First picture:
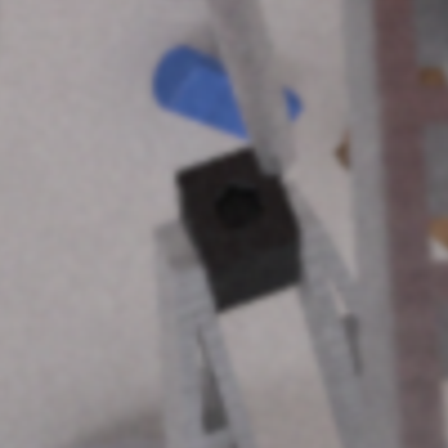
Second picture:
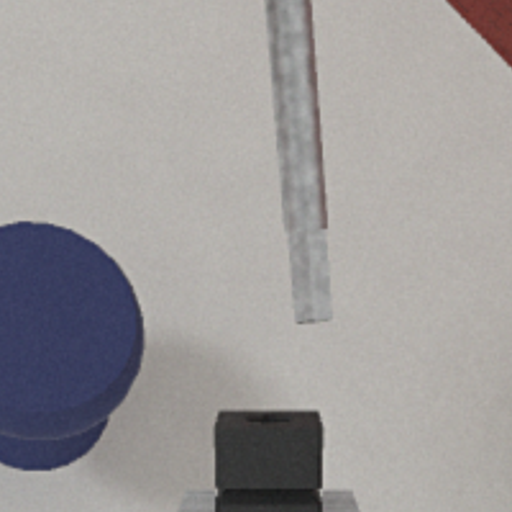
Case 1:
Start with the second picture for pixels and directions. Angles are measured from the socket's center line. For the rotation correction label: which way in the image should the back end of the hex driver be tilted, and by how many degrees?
Right, 6°

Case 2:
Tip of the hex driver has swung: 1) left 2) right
2

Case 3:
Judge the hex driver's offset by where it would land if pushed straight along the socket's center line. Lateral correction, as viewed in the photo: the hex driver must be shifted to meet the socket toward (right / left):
Left

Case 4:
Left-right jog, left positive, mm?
5 mm

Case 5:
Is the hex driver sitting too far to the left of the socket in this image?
No
